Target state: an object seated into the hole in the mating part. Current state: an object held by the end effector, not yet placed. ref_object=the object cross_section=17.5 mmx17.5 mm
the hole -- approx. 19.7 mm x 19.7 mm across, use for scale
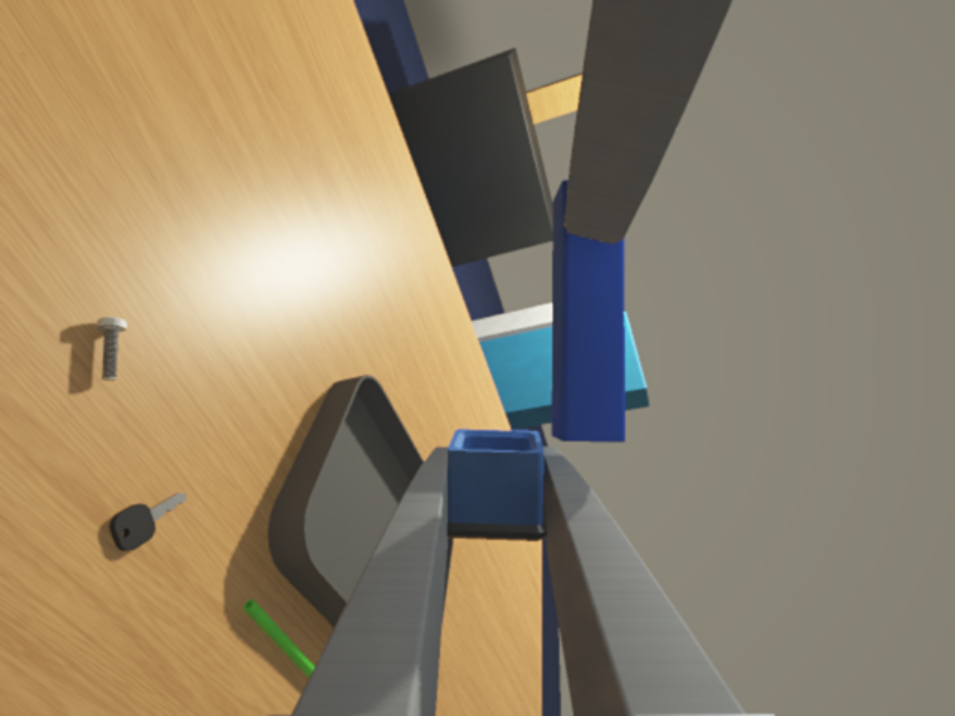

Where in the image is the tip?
[586, 439]
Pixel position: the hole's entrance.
[496, 439]
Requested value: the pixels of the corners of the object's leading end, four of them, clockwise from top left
[550, 436], [608, 436], [627, 442], [561, 441]
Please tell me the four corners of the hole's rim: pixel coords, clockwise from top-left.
[464, 431], [528, 432], [532, 449], [459, 447]
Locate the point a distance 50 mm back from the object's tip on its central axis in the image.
[586, 264]
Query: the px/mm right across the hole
3.5
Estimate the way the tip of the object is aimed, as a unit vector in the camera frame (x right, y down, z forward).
[-0.02, 1.00, -0.07]
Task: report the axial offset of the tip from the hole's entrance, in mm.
1.4 mm
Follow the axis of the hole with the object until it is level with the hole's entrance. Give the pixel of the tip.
[586, 444]
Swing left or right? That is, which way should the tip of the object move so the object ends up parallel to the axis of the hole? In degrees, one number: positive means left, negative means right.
+1
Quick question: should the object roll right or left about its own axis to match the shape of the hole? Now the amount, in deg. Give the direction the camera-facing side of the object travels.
Left, 4°
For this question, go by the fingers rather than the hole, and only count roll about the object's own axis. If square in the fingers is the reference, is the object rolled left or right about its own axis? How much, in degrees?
Right, 11°
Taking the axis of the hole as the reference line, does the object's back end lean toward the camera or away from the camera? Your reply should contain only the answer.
Away
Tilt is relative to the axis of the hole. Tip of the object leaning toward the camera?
Yes
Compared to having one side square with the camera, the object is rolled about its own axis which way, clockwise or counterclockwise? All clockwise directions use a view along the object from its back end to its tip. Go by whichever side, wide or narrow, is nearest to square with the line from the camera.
Counterclockwise
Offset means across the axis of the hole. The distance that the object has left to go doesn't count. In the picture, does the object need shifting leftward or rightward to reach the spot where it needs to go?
It needs shifting leftward.
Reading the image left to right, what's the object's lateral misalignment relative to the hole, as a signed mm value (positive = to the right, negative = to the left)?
+25.5 mm
